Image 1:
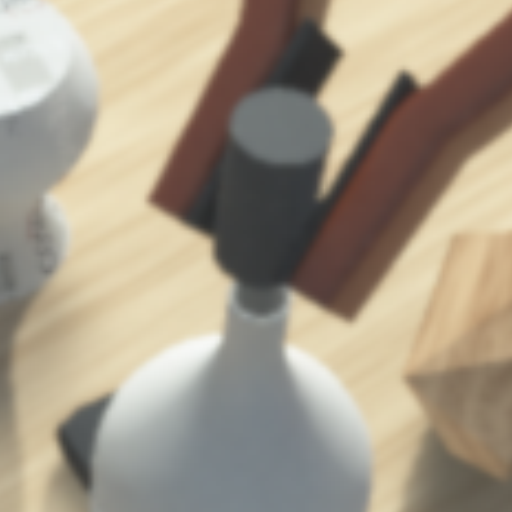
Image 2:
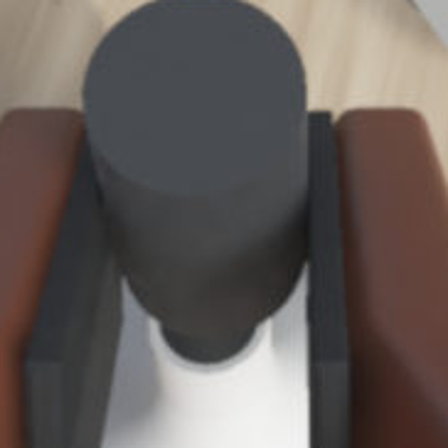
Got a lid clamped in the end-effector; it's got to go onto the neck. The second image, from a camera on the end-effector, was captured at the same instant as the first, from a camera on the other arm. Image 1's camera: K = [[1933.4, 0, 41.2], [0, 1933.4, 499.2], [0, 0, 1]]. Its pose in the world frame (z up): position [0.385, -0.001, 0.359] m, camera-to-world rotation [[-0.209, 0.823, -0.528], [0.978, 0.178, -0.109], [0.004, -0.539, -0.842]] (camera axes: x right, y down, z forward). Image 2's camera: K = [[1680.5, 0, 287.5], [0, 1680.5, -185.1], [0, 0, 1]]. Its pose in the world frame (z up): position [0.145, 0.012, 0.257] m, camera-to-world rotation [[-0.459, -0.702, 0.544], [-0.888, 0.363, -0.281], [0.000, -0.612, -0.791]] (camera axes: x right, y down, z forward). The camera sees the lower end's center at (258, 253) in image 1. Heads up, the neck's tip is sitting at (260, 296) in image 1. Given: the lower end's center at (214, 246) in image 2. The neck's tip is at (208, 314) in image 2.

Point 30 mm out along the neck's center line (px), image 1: (281, 163)
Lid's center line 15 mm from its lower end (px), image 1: (271, 184)
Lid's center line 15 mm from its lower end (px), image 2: (203, 165)
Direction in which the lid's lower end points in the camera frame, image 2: [0.01, 0.58, 0.81]
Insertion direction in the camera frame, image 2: [0.00, 0.61, 0.79]
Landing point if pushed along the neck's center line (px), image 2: (218, 300)
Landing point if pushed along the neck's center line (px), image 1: (251, 298)
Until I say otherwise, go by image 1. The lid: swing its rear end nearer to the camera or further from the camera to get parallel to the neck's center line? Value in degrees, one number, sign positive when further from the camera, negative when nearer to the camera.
-2
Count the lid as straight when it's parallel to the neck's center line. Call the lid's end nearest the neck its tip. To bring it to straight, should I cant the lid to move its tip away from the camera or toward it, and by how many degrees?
Tip away from the camera, 2°
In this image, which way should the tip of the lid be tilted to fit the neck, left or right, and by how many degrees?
Right, 2 degrees
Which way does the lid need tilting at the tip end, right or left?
Right
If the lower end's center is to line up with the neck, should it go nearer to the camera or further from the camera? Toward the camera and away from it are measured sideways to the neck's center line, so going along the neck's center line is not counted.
Further
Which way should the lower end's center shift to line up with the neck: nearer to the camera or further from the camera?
Further
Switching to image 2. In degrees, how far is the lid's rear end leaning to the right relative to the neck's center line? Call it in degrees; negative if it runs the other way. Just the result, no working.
-1
